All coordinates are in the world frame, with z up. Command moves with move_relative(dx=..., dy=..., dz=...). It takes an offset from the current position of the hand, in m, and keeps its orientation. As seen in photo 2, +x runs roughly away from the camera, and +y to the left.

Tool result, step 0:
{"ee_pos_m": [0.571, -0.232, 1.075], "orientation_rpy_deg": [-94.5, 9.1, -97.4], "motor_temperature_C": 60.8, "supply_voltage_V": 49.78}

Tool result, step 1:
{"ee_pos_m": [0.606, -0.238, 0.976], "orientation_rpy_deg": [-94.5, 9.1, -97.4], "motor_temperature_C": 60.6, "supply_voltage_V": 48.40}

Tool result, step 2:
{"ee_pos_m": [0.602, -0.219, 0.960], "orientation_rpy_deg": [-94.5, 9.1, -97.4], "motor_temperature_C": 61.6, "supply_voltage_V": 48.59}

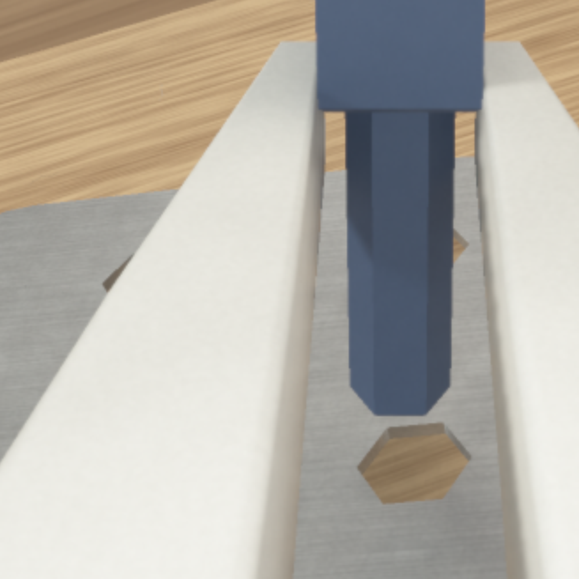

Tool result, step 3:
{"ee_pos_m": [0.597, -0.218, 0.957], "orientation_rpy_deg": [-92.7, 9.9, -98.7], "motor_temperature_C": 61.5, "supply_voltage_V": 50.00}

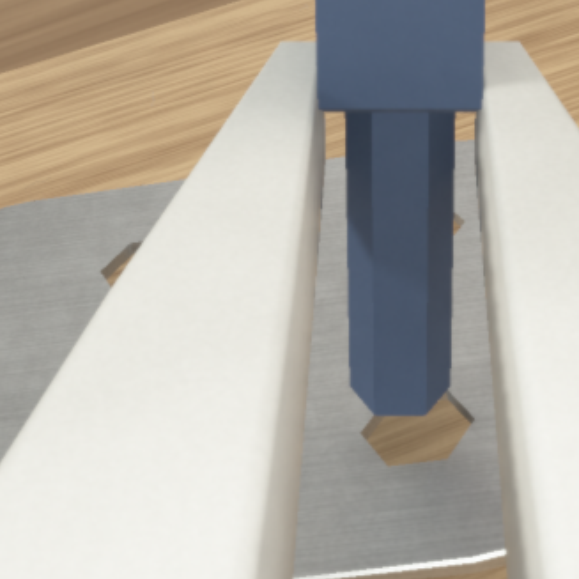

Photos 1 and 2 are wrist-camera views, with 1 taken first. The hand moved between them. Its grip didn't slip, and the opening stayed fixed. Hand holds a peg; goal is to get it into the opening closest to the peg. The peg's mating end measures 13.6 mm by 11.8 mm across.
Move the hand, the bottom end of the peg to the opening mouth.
move_relative(dx=-0.001, dy=-0.001, dz=-0.006)
